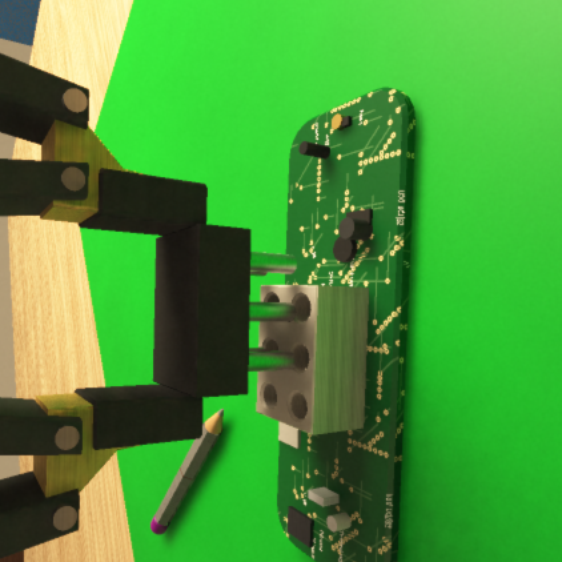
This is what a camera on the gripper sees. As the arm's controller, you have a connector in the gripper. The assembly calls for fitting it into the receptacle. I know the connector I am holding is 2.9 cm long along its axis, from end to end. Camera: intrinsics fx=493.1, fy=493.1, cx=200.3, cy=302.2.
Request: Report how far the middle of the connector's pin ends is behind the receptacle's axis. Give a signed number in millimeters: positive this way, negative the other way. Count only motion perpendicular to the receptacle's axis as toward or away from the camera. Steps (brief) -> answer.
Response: Leading end at (276, 312), receptacle at (283, 354)
Gap along the axis ≈ 0.4 mm
Pushed straight in, it lands at (277, 312)
Its miss has a component of 5.3 px away from the viewer
Scale that way ≈ 2.36 px/mm
Offset = 5.3 / 2.36 = 2.2 mm
Answer: +2.2
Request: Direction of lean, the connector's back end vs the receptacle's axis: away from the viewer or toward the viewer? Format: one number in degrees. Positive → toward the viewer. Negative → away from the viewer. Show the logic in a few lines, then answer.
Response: If it were straight, the connector would be seen about 53° from end-on
It's seen about 55° from end-on
Its back end leans 55 - 53 = 2° away from the viewer, so its leading end points toward the viewer
Answer: -2
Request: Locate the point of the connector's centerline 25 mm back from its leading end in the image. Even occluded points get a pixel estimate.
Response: (189, 310)
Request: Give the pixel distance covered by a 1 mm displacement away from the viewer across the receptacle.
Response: 2.4
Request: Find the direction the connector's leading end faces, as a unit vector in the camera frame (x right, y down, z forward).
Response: [0.89, 0.03, 0.45]
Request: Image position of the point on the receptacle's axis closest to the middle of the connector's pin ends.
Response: (282, 354)
